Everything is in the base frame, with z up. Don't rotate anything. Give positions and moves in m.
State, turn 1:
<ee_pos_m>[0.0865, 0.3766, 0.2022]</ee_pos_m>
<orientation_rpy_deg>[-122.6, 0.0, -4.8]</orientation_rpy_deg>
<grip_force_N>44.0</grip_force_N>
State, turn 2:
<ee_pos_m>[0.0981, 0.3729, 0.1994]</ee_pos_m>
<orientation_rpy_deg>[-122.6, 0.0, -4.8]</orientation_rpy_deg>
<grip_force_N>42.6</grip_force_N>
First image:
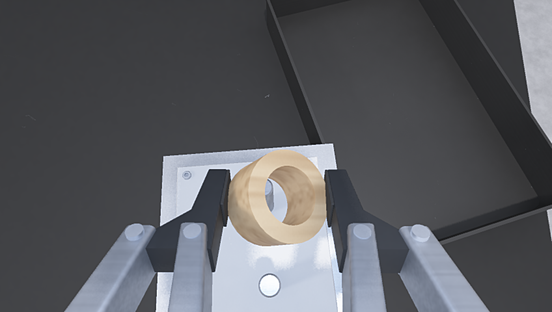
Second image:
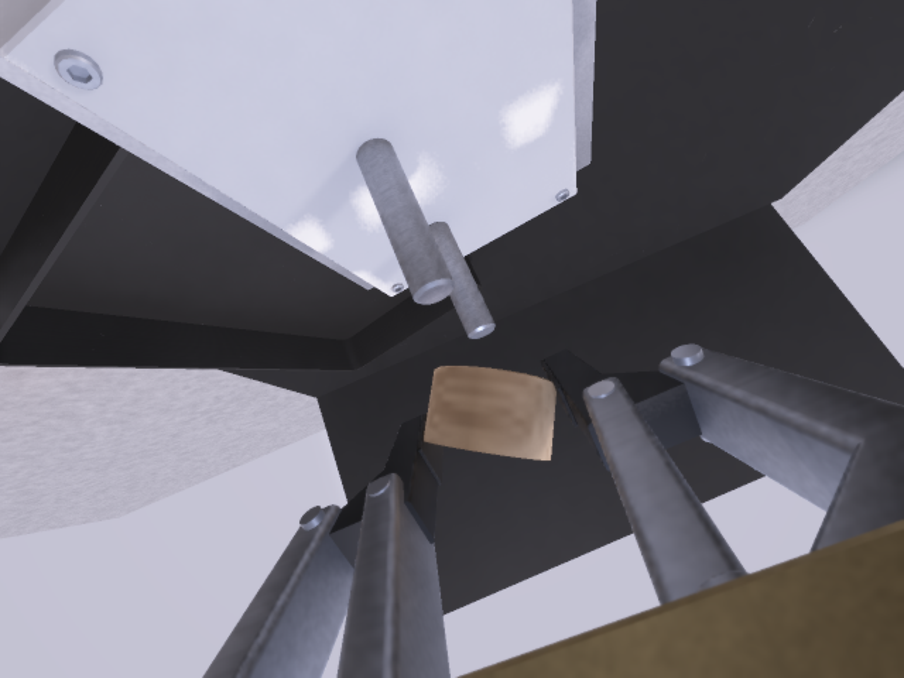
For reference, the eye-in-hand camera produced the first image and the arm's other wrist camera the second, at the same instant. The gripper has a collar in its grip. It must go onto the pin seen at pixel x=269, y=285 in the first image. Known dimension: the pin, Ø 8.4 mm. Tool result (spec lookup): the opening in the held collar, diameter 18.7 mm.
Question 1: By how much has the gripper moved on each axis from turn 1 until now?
[0.0116, -0.0037, -0.0028]
